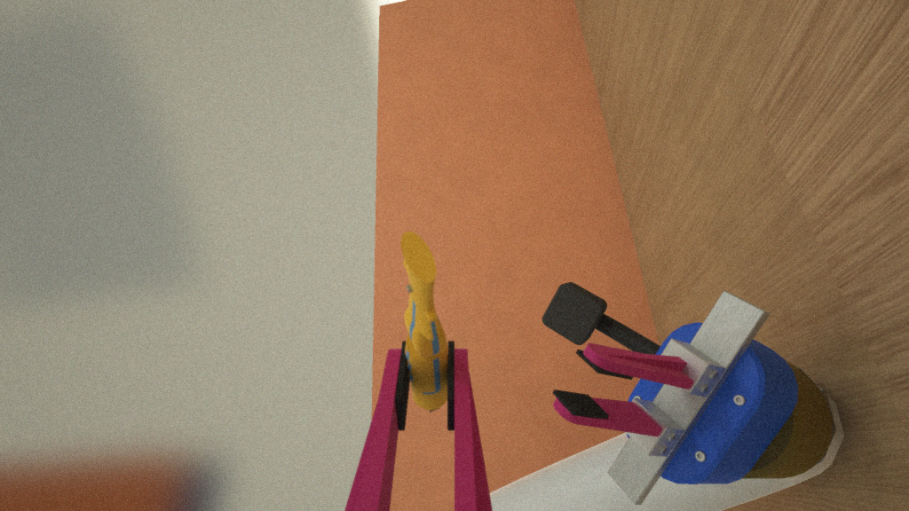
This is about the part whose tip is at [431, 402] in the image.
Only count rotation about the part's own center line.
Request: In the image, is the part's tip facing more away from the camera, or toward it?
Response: away
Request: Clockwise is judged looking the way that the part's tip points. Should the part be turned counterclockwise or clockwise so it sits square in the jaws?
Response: clockwise
